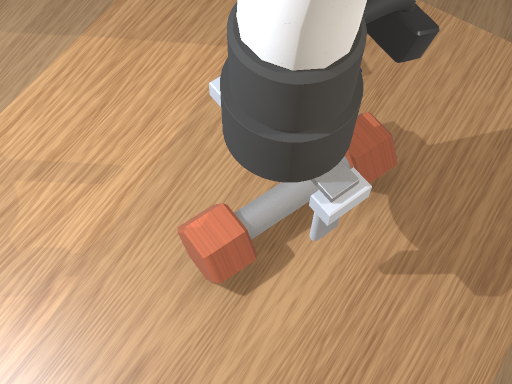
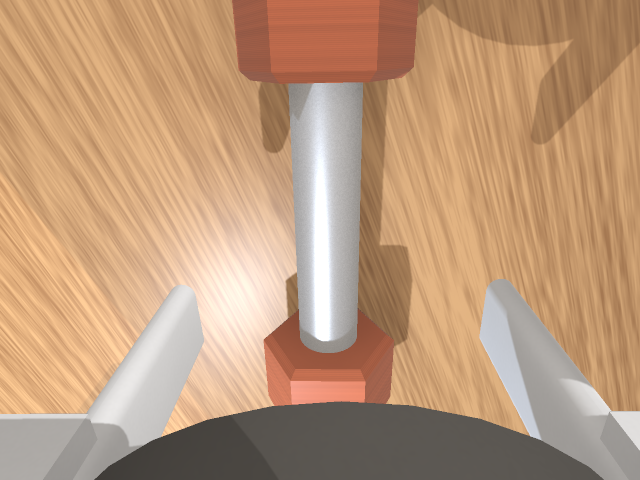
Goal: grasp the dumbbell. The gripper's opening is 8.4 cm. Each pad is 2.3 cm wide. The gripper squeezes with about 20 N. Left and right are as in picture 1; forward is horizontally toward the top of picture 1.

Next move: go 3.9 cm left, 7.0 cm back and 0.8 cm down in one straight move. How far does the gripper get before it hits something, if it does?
All the way
